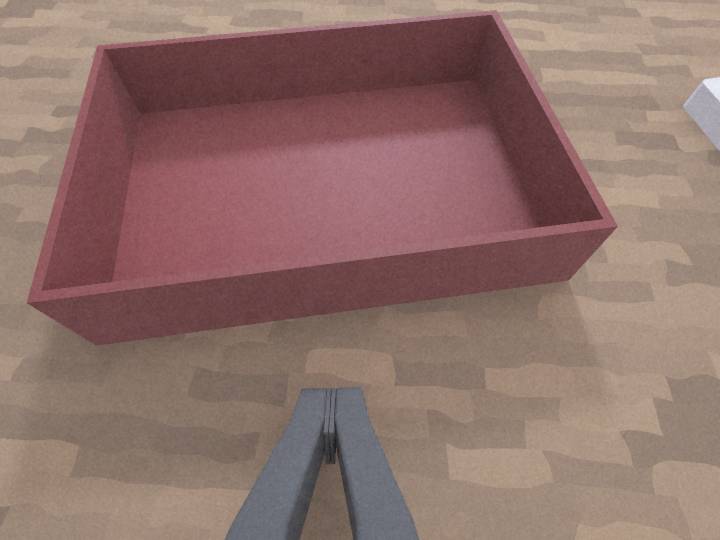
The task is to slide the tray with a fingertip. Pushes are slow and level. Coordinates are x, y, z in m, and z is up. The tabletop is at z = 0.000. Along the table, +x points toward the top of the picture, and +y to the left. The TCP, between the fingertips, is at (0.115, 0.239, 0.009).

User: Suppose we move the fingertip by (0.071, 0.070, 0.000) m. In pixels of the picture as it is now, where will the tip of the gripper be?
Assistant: (186, 246)

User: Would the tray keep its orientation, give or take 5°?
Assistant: No

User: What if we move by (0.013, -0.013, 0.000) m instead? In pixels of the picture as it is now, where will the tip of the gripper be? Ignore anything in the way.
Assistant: (366, 367)

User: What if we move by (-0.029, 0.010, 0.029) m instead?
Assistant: (286, 483)
